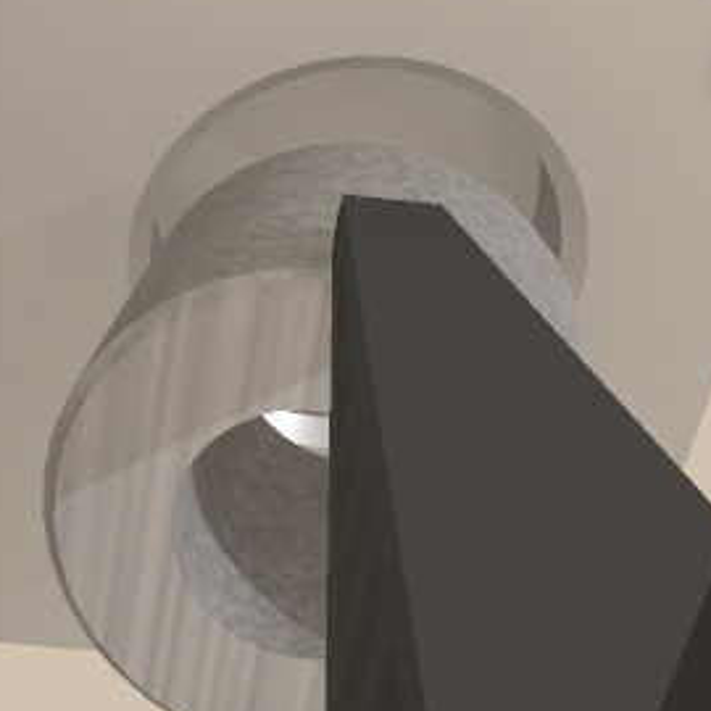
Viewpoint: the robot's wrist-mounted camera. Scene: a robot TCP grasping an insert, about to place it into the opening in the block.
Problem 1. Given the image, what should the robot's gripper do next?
Tilt the insert's back end 8 degrees right and 14 degrees away from the camera, pivoting on its leading end. Move the insert 1 mm right. Then push it straight in.
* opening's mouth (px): [357, 267]
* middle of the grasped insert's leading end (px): [353, 359]
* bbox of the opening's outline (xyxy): [149, 78, 564, 431]
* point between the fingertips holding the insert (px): [332, 474]
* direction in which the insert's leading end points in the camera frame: [0.18, -0.37, 0.91]
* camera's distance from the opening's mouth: 14.7 cm
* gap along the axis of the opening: 14 mm
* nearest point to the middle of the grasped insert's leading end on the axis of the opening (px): [371, 361]
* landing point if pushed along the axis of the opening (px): [340, 265]
